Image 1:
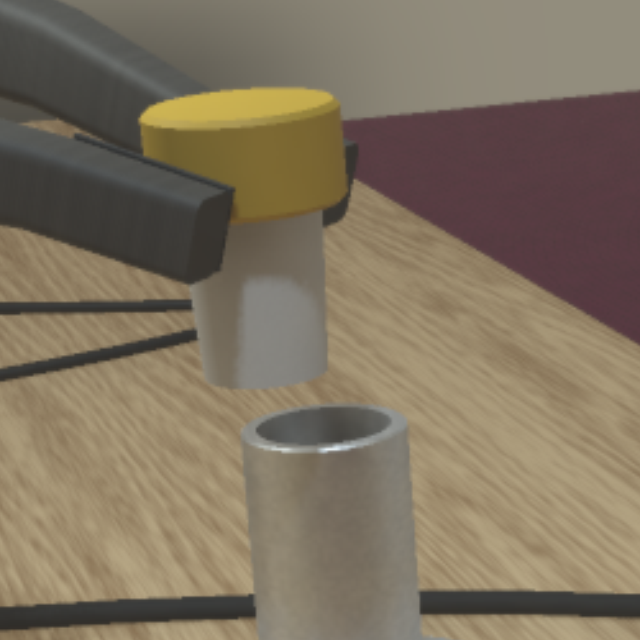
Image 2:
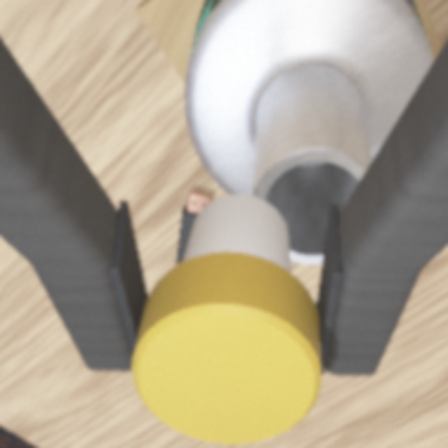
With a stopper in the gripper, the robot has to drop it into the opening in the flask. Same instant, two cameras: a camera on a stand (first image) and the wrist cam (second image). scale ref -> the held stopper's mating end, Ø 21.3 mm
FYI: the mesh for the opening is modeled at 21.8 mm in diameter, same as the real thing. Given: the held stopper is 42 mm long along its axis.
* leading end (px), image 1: (266, 372)
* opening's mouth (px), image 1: (324, 425)
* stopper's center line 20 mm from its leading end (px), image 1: (254, 245)
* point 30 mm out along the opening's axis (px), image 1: (309, 243)
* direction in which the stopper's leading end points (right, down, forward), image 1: [0.06, 0.95, 0.30]
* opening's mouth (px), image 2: (315, 211)
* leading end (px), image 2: (240, 239)
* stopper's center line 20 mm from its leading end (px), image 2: (234, 301)
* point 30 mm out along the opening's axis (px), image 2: (320, 298)
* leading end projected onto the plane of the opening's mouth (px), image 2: (242, 205)
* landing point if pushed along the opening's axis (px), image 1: (273, 451)
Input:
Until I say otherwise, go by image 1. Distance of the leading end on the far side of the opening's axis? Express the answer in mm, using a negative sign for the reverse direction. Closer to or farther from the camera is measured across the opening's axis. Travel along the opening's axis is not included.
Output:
-13
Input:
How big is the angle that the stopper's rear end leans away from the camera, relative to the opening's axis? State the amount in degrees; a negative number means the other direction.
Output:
0
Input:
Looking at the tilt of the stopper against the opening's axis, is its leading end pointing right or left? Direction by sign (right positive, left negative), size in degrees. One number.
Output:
1
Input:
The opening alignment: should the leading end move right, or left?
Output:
right
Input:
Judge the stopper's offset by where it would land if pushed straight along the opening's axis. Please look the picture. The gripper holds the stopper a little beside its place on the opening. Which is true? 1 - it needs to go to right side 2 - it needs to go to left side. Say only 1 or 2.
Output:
1
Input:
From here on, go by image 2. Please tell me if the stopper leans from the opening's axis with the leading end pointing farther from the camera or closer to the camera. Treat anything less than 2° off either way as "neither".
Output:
neither
